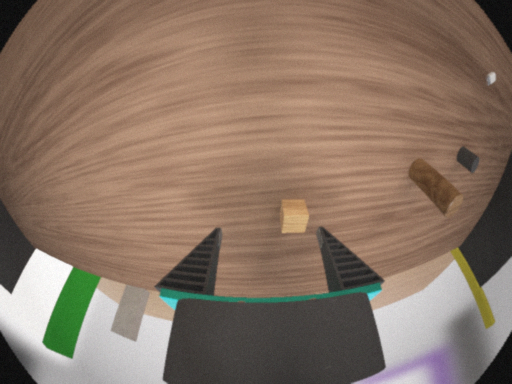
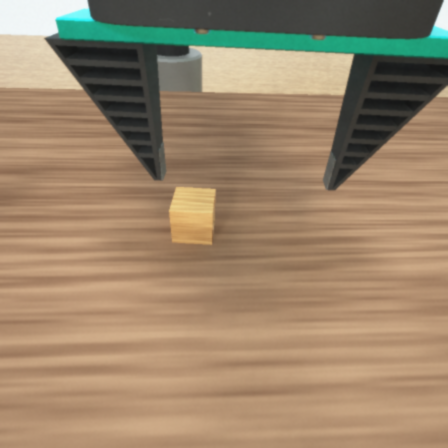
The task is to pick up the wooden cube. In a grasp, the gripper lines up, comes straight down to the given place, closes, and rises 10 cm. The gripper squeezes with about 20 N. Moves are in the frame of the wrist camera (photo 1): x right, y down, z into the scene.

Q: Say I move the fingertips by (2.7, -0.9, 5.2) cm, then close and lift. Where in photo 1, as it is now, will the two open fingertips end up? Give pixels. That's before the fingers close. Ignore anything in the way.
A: (257, 212) and (324, 211)

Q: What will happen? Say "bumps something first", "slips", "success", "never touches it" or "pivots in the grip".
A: success
